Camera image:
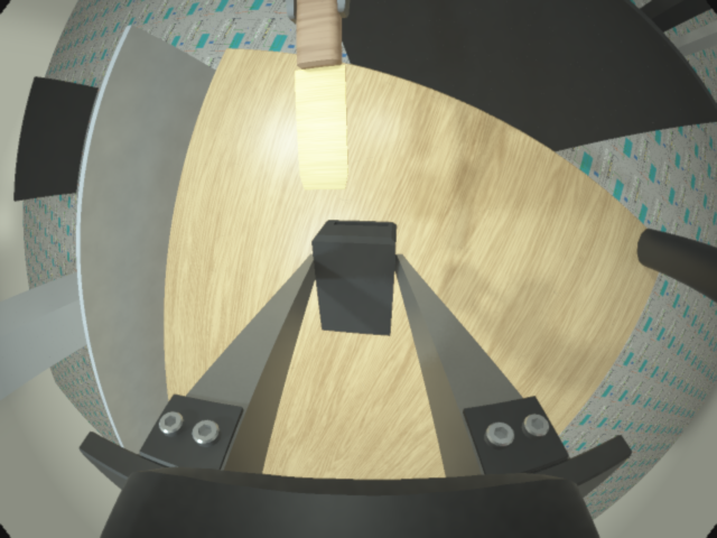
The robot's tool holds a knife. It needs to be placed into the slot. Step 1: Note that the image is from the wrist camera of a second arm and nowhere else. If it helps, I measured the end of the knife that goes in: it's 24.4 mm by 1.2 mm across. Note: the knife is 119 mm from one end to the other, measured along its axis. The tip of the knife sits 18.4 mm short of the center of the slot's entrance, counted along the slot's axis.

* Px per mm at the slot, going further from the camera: 0.7
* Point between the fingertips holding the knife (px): (318, 17)
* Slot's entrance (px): (361, 223)

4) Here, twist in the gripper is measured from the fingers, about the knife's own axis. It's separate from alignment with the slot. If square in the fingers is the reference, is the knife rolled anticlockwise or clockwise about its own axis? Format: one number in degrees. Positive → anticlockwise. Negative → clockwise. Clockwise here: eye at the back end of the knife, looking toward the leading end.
0
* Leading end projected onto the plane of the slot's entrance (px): (326, 223)

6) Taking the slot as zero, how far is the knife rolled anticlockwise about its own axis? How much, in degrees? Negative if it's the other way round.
0
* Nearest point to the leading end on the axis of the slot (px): (360, 188)

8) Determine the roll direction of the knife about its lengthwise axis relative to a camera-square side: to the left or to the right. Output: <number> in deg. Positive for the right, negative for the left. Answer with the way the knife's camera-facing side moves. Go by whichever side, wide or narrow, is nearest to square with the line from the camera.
-16
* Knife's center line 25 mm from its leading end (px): (321, 139)
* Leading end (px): (324, 189)
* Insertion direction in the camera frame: [0.02, 0.87, 0.49]
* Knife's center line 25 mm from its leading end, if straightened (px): (321, 139)
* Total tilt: 2°
